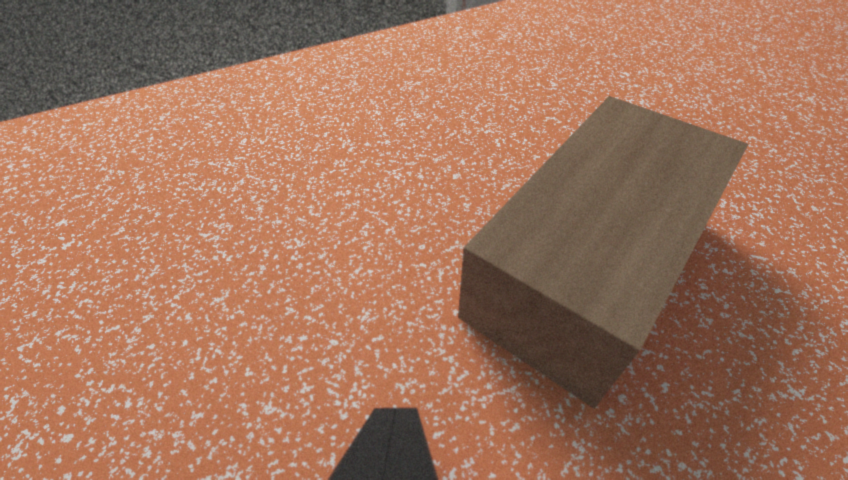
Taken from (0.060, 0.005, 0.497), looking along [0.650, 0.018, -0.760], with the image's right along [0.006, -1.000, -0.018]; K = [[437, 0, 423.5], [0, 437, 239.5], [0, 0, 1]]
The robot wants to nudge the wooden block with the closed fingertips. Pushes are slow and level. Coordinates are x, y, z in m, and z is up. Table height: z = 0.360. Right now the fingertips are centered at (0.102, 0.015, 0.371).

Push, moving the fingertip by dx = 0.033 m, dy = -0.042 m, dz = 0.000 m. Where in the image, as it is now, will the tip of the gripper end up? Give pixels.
(529, 314)

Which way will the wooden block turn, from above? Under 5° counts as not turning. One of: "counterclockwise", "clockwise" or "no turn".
no turn

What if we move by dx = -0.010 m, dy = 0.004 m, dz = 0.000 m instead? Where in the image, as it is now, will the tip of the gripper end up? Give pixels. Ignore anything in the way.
(379, 455)

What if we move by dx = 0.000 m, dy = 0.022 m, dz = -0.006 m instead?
(321, 423)

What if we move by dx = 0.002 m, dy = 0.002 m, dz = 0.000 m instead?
(391, 411)

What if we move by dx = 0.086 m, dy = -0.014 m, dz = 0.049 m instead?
(443, 95)
